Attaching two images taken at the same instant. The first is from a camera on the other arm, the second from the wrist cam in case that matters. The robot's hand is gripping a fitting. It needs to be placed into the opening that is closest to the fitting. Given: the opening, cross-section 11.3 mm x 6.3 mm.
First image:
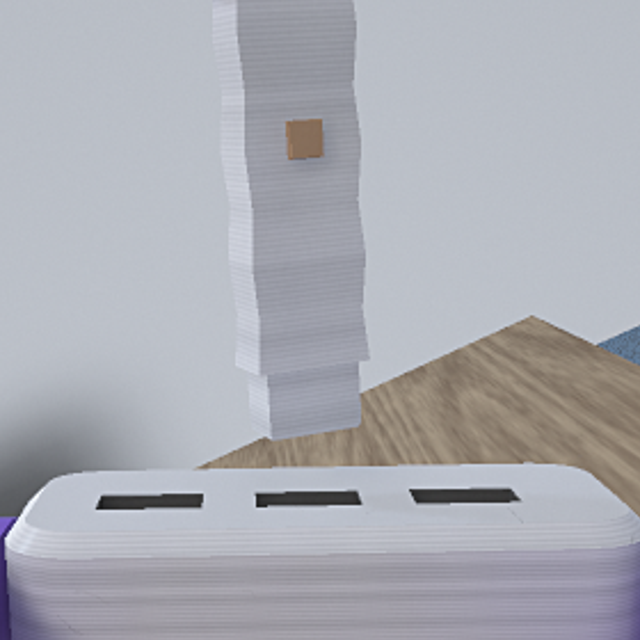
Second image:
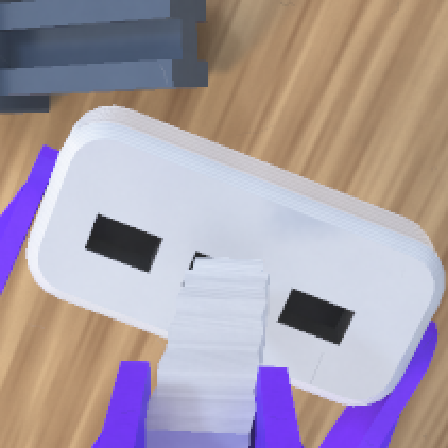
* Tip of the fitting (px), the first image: x=306, y=428
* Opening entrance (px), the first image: x=307, y=498
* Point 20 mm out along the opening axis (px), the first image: x=306, y=318
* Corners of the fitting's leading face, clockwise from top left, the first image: x=254, y=430, x=337, y=416, x=358, y=426, x=273, y=440
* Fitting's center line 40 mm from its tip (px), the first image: x=285, y=54
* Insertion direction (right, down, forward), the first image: [0.01, 0.97, 0.25]
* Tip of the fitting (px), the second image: x=229, y=275
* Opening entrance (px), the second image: x=220, y=280
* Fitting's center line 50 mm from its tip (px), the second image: x=203, y=418
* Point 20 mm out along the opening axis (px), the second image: x=220, y=323
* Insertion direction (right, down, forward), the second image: [0.04, -0.38, 0.92]
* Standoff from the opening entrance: 7.2 mm
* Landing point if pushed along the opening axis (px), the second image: x=229, y=260
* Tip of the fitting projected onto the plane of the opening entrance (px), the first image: x=306, y=490
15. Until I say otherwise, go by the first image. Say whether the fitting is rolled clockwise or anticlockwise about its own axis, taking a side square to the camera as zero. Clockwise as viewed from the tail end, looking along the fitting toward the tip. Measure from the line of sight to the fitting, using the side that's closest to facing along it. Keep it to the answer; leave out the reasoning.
Anticlockwise
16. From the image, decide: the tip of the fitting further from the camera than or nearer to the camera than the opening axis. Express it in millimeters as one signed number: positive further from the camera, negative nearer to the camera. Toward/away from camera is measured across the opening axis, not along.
3.8
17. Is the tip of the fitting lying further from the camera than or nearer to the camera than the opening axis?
Further
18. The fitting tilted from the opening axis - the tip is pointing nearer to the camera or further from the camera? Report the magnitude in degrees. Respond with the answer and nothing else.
Further, 3 degrees
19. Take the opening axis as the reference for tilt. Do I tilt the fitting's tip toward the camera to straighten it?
Yes.
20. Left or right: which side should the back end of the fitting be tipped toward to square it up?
Right
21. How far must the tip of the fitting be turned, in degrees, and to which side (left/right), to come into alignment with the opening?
3 degrees, left
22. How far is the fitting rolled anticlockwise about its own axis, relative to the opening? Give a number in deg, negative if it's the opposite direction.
21
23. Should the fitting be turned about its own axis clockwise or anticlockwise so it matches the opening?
Clockwise
